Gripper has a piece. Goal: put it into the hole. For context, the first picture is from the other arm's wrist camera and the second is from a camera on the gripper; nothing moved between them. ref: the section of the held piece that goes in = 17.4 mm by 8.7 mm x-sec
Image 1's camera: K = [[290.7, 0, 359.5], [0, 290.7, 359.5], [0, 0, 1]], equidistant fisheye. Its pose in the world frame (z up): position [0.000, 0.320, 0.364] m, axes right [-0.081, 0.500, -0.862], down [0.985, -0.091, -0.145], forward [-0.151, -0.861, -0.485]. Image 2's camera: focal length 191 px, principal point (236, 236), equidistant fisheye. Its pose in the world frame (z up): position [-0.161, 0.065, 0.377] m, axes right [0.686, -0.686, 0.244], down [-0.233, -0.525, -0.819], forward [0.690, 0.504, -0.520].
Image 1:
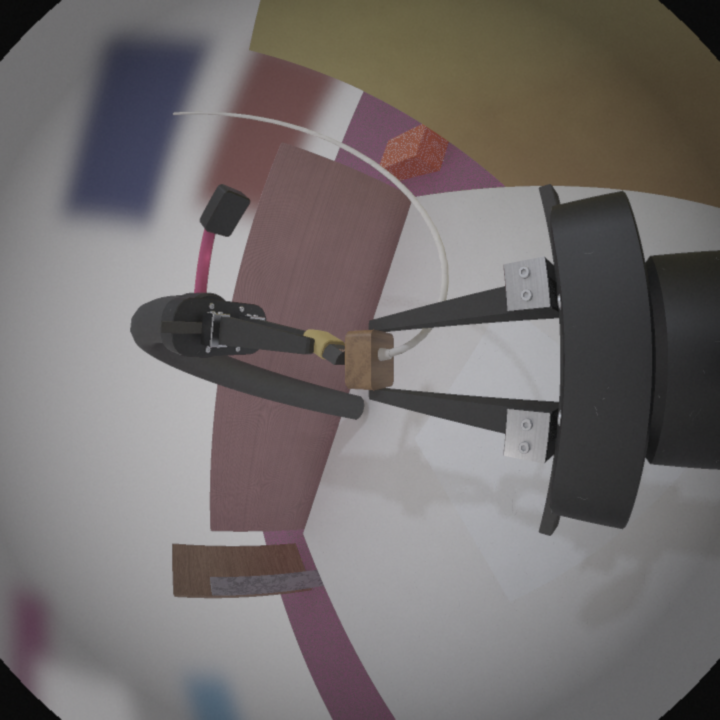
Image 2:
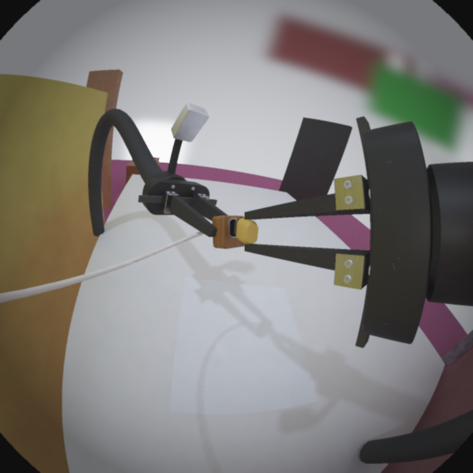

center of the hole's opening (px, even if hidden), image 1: (355, 354)
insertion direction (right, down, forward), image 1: [0.88, 0.00, -0.47]
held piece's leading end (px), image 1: (346, 358)
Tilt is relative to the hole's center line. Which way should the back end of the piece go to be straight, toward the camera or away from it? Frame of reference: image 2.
Away from the camera, by 26°.
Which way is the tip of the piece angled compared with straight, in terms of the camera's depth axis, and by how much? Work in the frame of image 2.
Away from the camera, 26°
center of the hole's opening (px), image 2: (232, 227)
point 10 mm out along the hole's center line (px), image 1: (340, 354)
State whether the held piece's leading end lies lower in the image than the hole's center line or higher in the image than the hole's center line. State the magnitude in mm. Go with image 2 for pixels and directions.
higher, 0.4 mm
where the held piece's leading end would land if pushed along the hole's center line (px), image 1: (354, 358)
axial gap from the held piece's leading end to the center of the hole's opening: 5.6 mm
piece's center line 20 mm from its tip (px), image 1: (325, 345)
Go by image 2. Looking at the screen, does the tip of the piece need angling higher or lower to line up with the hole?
Lower
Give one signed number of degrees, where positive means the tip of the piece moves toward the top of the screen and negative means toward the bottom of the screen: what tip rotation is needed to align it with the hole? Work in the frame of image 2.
-10
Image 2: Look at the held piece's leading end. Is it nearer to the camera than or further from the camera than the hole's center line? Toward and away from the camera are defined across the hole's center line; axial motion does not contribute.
further
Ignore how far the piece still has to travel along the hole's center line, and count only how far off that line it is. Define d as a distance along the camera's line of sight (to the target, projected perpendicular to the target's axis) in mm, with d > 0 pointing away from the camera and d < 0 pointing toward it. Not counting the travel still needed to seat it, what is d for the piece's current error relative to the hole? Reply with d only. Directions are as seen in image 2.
2.5
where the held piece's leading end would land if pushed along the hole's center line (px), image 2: (234, 227)
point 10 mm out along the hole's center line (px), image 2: (240, 227)
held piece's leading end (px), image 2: (238, 227)
